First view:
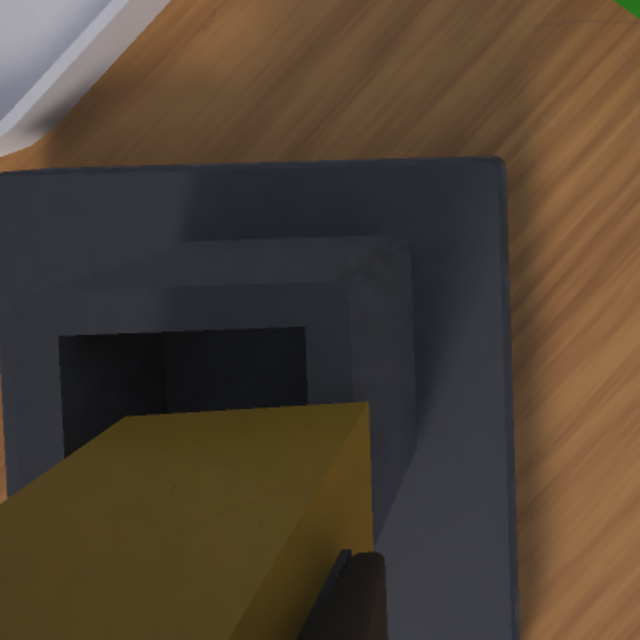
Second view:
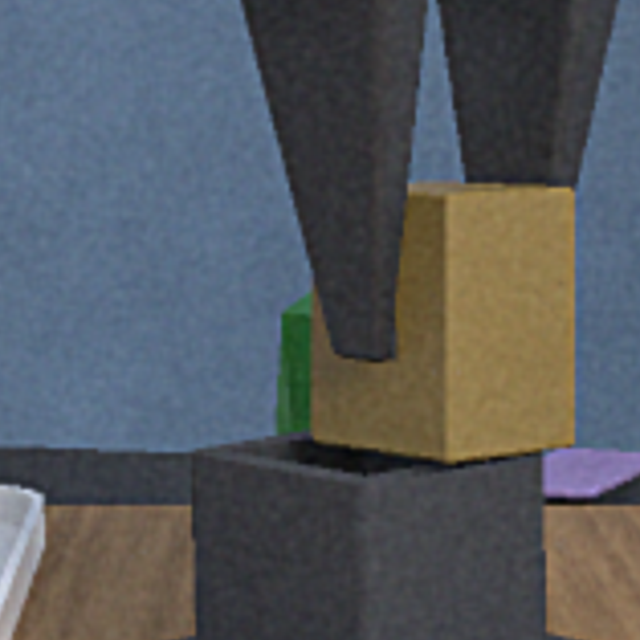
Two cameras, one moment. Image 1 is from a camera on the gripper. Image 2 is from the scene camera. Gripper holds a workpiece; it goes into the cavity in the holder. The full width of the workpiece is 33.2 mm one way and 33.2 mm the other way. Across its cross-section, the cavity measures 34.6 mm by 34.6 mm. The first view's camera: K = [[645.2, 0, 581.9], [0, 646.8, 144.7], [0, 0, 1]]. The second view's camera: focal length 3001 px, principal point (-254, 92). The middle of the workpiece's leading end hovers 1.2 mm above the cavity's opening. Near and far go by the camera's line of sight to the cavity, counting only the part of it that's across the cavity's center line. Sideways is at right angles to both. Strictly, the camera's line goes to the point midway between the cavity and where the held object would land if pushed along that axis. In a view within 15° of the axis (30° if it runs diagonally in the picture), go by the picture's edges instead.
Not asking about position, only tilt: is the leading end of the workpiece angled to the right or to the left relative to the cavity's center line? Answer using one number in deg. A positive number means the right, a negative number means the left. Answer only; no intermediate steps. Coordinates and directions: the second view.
-1

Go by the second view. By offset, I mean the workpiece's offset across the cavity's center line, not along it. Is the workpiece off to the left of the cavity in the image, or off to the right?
It's off to the right.

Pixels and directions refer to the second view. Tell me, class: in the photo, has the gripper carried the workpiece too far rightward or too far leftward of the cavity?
It has carried it too far rightward.

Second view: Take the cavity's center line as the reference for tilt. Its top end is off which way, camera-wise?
Away from the camera.

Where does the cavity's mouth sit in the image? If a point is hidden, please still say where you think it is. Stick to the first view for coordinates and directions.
(188, 450)

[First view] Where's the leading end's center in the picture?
(254, 522)

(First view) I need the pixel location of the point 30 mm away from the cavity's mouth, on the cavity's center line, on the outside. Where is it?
(14, 603)

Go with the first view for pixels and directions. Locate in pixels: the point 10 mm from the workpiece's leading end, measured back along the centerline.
(222, 568)

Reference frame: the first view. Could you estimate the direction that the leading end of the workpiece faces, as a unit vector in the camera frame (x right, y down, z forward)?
[-0.09, -0.01, 1.00]

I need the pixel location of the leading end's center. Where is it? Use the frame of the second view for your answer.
(442, 445)

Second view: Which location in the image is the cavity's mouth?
(364, 451)

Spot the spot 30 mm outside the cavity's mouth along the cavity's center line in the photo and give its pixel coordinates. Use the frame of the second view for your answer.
(360, 290)

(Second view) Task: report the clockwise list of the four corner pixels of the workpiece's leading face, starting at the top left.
(318, 443), (438, 429), (568, 448), (446, 462)

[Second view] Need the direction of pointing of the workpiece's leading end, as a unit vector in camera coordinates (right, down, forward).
[0.01, 1.00, 0.02]

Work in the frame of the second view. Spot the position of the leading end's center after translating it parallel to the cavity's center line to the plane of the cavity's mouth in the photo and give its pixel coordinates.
(442, 451)

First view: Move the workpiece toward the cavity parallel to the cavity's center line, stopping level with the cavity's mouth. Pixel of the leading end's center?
(258, 517)

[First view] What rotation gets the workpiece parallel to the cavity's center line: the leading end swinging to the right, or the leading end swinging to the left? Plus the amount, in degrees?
1° right
